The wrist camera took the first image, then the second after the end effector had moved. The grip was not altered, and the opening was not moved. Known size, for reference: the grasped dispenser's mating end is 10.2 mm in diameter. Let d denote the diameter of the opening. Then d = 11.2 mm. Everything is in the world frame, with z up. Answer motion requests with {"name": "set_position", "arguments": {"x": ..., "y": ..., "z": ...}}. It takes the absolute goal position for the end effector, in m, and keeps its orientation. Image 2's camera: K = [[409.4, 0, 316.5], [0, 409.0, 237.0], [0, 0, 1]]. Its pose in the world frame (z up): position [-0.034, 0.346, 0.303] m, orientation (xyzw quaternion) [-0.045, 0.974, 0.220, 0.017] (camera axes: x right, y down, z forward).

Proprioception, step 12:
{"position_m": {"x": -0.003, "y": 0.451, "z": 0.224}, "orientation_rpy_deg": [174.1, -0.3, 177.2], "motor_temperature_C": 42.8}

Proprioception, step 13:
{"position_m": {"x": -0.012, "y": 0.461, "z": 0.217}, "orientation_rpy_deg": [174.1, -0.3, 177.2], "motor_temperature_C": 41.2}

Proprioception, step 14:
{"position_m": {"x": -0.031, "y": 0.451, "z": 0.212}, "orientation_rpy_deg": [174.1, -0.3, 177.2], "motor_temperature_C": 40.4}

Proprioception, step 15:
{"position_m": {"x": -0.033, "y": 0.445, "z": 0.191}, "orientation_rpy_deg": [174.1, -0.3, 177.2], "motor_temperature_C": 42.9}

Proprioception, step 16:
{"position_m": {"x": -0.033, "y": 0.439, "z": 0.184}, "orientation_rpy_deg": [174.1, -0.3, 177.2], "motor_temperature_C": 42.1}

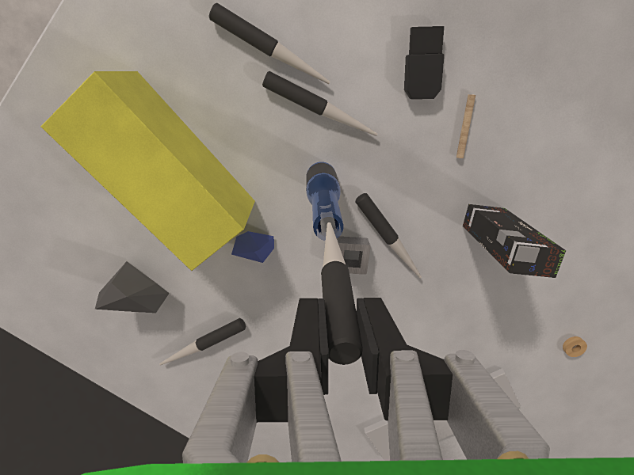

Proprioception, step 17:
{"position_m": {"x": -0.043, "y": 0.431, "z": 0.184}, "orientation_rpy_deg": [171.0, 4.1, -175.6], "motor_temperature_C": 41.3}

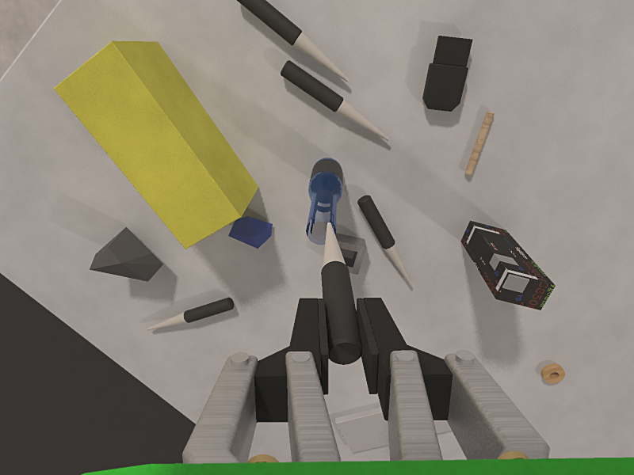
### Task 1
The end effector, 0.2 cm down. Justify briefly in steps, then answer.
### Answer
Now at {"x": -0.043, "y": 0.431, "z": 0.184}
Move by {"x": 0.000, "y": 0.000, "z": -0.002}
x: -0.043 + 0.000 = -0.043
y: 0.431 + 0.000 = 0.431
z: 0.184 - 0.002 = 0.182
Answer: {"name": "set_position", "arguments": {"x": -0.043, "y": 0.431, "z": 0.182}}
